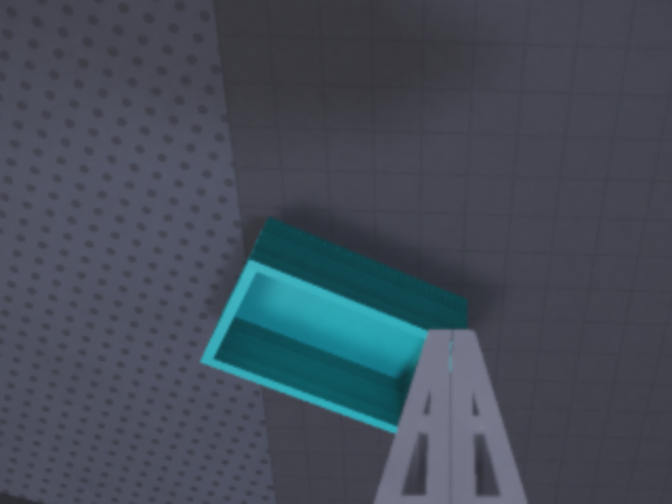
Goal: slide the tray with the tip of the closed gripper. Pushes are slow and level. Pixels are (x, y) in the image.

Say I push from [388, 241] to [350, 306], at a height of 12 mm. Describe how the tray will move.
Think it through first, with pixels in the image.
In the image, it goes mostly down.
The center of mass is at [339, 323].
The push's line passes through the center of mass.
Pushing down, through the center of mass, slides it with almost no turn.
Answer: It slides along with almost no turn.
